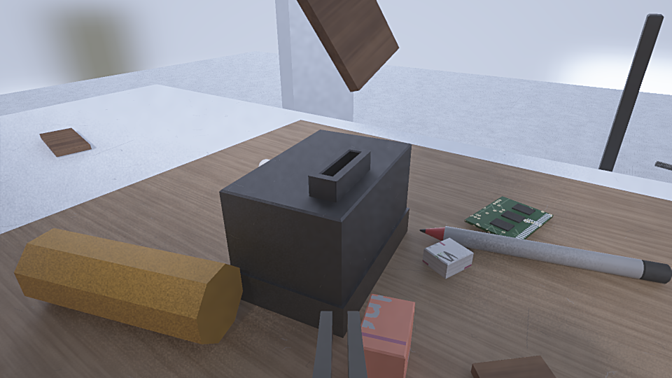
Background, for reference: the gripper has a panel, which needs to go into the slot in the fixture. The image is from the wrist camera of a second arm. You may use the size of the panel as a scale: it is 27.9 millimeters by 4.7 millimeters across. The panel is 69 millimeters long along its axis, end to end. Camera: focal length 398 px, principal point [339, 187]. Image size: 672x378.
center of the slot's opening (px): [341, 161]
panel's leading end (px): [375, 69]
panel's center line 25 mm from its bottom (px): [342, 6]
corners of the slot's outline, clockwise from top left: [320, 173], [349, 149], [360, 151], [332, 175]
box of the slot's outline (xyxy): [320, 149, 360, 175]
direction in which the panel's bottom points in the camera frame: [0.50, 0.72, 0.48]
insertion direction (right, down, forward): [0.00, 0.89, 0.45]
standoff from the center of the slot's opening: 39.2 mm
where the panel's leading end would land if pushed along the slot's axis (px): [372, 166]
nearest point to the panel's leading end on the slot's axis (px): [341, 67]

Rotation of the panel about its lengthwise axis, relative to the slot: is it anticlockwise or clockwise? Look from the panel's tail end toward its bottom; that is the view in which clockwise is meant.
clockwise

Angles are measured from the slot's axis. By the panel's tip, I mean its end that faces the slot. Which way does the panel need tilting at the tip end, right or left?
Left

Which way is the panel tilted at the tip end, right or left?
Right

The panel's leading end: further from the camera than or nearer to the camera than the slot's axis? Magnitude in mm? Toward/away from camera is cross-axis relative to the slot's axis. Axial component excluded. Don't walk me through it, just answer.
nearer, 4.4 mm

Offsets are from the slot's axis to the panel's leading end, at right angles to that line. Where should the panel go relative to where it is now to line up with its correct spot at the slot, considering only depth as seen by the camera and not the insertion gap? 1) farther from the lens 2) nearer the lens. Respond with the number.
1

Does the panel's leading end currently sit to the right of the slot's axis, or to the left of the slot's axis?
right

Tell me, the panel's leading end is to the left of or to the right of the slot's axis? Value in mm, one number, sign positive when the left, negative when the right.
-12.9

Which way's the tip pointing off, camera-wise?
Away from the camera.

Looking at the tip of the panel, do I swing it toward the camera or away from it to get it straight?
Toward
